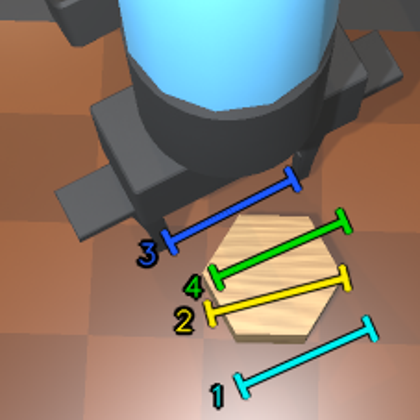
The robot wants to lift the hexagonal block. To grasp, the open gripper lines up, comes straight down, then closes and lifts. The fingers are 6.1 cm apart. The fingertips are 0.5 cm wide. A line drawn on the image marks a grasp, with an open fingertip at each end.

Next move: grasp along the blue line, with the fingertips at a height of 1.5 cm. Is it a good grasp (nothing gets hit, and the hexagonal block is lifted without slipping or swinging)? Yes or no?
No
